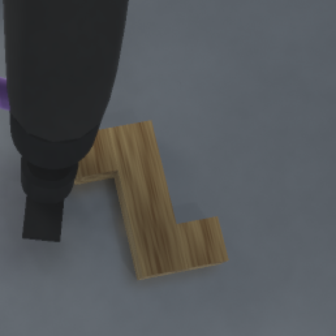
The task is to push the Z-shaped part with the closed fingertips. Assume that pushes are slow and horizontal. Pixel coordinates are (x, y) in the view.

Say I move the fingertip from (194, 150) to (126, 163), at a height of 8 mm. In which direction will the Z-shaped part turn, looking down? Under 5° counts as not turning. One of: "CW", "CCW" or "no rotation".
CCW
